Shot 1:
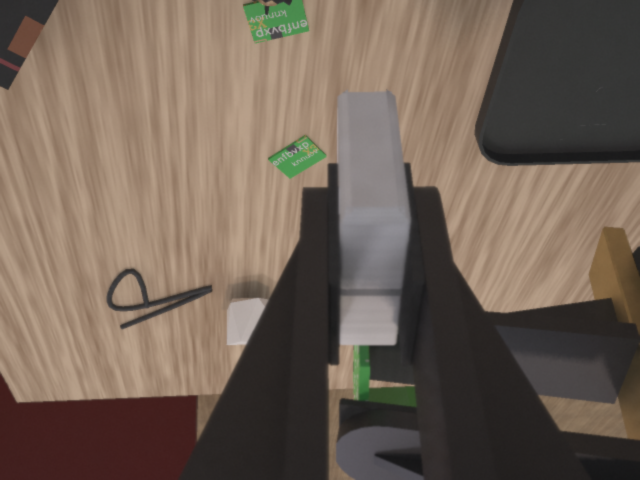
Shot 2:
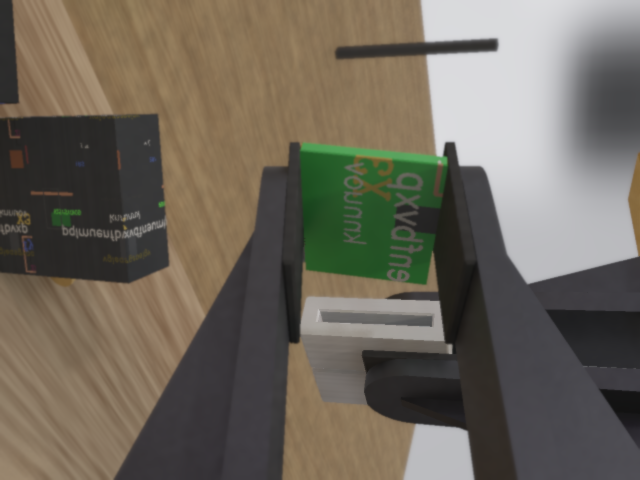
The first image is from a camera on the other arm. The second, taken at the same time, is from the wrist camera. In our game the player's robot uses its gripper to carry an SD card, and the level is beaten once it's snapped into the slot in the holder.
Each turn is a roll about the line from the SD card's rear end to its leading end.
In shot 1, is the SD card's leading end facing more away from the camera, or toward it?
toward
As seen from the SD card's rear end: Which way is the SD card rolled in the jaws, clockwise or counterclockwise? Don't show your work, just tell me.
clockwise
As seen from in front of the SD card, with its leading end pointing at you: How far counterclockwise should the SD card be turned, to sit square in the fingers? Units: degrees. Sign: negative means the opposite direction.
-8.8
